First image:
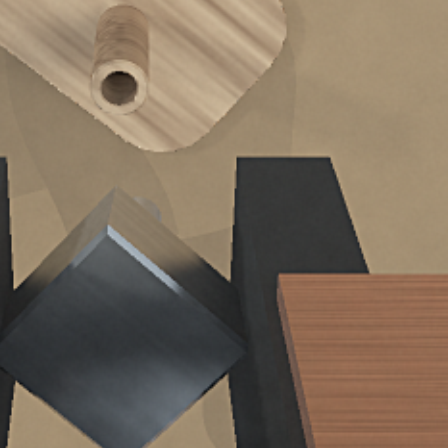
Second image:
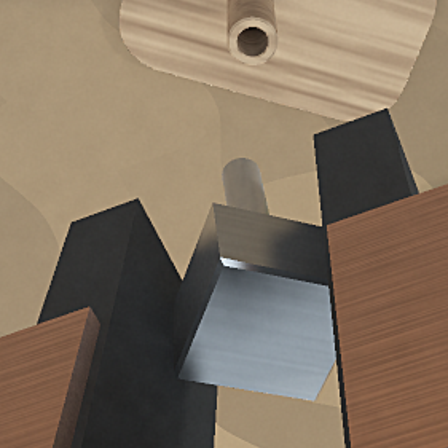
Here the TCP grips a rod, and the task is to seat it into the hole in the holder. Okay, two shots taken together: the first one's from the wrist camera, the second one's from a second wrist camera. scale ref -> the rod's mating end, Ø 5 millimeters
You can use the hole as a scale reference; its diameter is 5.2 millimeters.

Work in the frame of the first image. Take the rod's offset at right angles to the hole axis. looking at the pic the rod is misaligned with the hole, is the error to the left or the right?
to the right
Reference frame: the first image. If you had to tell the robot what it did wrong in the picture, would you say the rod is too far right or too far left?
I'd say it's too far right.
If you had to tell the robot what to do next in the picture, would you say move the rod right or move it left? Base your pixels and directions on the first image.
I'd say move it left.
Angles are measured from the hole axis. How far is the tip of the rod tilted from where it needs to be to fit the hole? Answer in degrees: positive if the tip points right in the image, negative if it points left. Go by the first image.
+3°
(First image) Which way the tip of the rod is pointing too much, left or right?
It points too much to the right.
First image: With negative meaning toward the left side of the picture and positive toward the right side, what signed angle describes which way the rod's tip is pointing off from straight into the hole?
+3°
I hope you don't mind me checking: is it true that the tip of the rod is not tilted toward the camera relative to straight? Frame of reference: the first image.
Yes
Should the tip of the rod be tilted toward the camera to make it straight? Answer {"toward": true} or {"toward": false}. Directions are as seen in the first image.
{"toward": true}
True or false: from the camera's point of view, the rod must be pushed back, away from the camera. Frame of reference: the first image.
True
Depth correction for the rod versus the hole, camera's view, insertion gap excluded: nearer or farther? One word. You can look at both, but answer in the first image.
farther
